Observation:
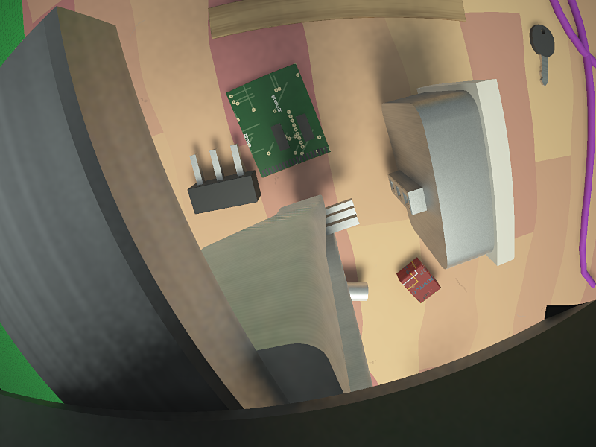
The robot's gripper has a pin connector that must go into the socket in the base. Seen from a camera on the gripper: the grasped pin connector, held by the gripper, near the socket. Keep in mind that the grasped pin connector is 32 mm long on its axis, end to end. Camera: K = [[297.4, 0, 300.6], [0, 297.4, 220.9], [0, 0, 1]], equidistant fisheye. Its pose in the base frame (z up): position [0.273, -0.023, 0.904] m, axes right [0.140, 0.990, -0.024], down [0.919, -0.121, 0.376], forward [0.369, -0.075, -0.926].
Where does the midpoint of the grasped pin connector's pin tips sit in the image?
[355, 209]

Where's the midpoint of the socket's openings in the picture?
[398, 192]

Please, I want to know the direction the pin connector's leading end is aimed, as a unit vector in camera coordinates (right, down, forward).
[0.92, -0.33, -0.20]

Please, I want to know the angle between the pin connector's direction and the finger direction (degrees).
93°

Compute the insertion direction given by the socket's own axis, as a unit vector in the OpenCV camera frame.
[0.94, -0.30, -0.15]

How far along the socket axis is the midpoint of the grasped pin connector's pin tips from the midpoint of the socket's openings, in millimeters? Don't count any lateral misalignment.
23.2 mm

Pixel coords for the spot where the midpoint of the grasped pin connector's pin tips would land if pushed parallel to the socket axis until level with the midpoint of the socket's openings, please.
[401, 195]

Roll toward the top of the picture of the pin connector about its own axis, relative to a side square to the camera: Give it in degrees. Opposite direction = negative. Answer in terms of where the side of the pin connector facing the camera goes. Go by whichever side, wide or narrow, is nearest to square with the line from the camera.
-20

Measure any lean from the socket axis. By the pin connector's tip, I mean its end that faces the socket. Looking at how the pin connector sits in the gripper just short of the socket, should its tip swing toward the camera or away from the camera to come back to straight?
Its tip should swing 3° away from the camera.

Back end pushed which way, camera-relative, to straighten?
Toward the camera.

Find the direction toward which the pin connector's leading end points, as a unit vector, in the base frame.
[-0.25, 0.97, 0.04]

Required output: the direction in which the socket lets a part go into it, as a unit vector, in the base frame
[-0.19, 0.98, 0.00]

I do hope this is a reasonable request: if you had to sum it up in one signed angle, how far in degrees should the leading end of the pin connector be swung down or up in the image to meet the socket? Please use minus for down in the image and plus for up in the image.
-2°

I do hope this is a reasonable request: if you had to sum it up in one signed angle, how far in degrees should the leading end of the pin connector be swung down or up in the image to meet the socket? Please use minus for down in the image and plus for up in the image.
-2°

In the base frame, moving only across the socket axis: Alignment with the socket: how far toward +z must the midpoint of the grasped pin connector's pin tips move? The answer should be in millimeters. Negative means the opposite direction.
-4.1

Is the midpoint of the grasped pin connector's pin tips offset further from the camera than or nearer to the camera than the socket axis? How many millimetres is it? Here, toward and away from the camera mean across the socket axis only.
Hard to tell from this view: probably between 10.0 mm nearer and 1.0 mm further. A closer look or another angle would help.

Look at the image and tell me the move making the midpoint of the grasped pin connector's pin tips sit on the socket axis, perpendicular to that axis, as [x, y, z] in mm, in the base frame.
[-0.2, 0.0, -4.1]
